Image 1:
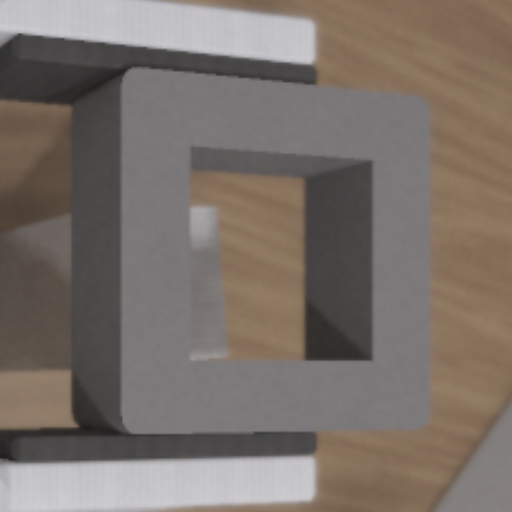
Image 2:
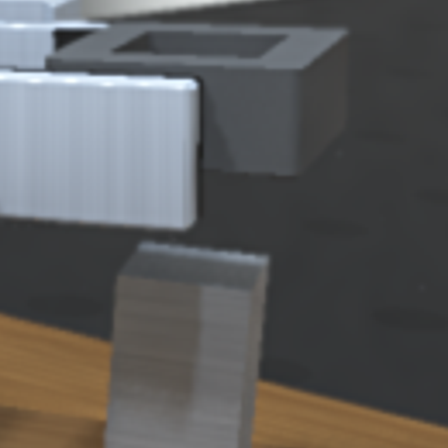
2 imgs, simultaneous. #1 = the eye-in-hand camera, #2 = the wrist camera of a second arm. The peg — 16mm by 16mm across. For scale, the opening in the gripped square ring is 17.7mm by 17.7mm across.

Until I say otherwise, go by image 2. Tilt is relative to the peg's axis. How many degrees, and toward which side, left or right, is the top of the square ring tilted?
4 degrees, left

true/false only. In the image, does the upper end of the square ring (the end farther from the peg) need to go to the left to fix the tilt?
false

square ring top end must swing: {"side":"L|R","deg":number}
{"side":"R","deg":4}

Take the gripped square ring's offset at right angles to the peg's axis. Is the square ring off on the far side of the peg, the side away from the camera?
Yes

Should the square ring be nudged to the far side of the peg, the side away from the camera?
No

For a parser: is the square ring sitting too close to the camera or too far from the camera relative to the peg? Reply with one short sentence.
It is too far from the camera.
